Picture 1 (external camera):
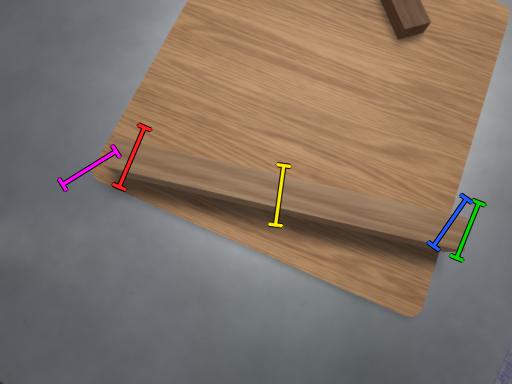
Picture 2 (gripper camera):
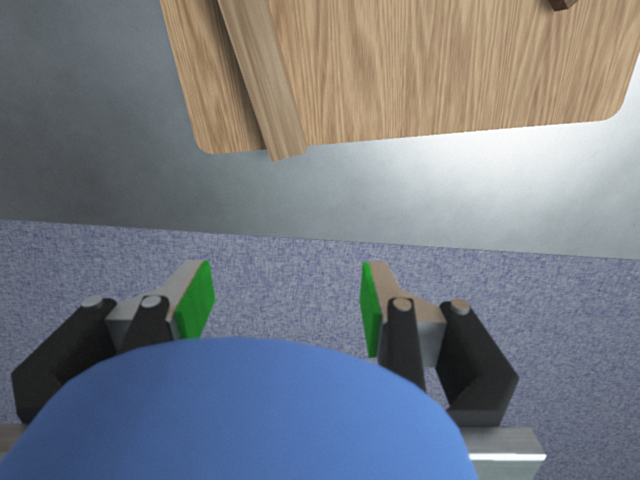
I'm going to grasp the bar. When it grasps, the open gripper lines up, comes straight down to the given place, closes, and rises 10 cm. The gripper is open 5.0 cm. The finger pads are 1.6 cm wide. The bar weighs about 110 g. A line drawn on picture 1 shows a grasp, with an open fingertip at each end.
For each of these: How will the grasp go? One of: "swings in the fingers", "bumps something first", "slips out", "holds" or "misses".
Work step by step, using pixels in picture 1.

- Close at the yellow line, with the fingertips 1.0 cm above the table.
Open fingertips: (275, 224) and (283, 165)
Way in: clear.
The fingers overlap it by 1.5 cm from their tips.
Width at the pads: 2.6 cm
Once gripped, the pads press on it about 5° from head-on.
Weight: about 110 g
Center of mass: (280, 194), 0.1 cm horizontally from the middle of where it's gripped
The pads can hold that.
Answer: holds
